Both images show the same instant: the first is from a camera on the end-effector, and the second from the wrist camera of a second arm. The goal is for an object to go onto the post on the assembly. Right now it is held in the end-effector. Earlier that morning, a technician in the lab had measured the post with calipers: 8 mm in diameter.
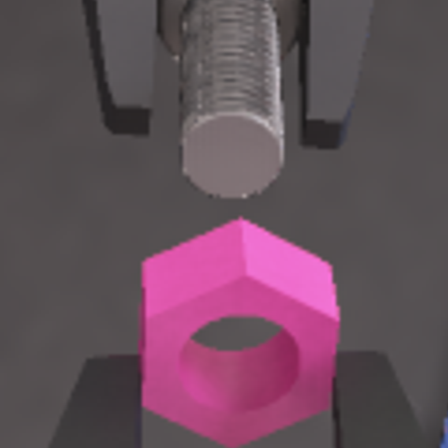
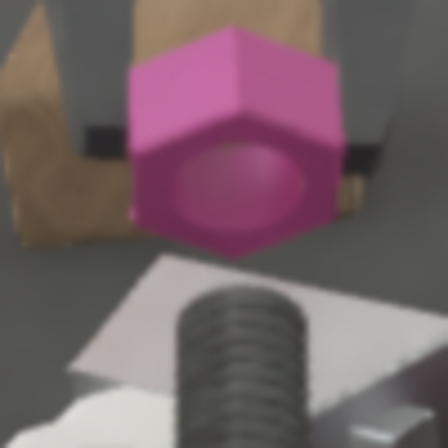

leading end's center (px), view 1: (233, 303)
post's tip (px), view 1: (231, 157)
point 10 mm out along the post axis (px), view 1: (232, 235)
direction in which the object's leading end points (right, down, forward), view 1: [-0.08, -0.58, 0.81]
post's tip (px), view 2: (241, 321)
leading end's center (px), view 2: (236, 188)
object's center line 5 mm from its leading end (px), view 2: (232, 127)
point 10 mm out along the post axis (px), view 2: (241, 190)
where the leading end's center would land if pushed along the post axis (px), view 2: (236, 358)
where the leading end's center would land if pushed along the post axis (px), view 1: (231, 197)
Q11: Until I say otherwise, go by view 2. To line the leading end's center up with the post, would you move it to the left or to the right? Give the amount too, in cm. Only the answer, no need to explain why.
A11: right, 0.03 cm
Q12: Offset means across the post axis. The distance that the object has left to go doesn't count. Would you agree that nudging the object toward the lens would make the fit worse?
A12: No
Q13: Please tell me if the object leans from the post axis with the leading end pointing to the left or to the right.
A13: right
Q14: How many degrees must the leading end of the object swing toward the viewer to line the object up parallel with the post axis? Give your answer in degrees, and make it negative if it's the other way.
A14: +1
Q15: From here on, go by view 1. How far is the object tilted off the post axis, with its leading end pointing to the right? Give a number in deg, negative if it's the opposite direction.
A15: -3
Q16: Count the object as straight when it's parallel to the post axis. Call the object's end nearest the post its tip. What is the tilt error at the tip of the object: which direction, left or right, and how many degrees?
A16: Left, 3°
